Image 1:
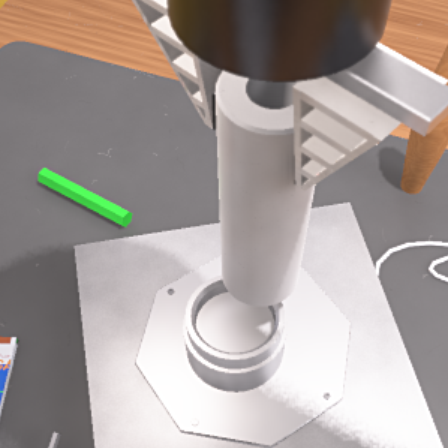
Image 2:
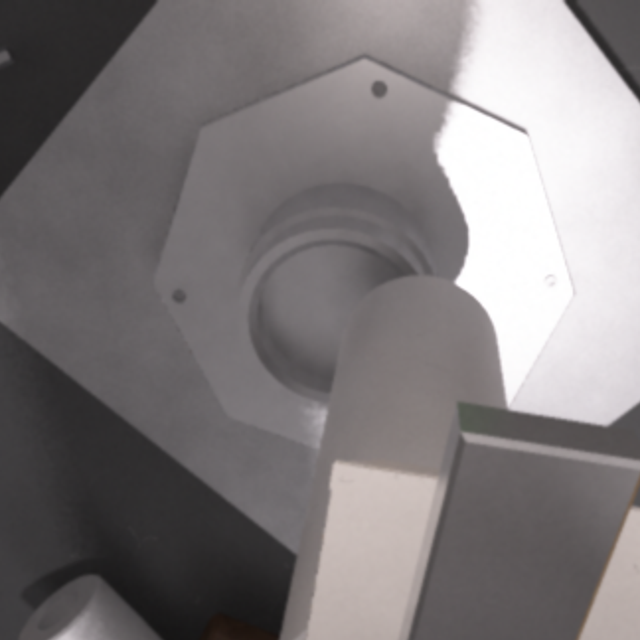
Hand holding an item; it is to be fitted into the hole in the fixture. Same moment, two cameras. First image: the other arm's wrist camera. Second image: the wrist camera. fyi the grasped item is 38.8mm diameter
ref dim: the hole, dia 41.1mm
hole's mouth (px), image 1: [235, 314]
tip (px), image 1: [260, 273]
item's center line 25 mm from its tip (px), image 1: [262, 244]
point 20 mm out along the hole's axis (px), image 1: [235, 293]
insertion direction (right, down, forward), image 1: [-0.03, 0.48, 0.88]
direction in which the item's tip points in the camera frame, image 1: [-0.03, 0.44, 0.90]
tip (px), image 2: [420, 350]
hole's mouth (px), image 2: [335, 326]
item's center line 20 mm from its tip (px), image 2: [419, 388]
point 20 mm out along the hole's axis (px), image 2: [330, 358]
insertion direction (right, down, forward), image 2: [0.00, -0.53, 0.85]
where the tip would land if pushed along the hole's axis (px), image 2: [419, 331]
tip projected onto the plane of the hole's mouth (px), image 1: [259, 285]

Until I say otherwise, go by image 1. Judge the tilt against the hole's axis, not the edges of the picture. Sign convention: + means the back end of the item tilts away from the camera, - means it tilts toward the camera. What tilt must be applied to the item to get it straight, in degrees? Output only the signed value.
+2

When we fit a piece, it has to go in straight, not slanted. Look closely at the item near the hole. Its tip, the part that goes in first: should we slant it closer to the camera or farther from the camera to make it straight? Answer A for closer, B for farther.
A

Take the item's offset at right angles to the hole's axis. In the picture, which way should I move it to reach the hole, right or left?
left

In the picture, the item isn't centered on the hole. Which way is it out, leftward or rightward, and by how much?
Rightward, 12 mm

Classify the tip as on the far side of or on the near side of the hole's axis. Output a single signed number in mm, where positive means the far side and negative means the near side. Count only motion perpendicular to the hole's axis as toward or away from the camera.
18

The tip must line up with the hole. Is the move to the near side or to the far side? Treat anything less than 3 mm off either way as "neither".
near side
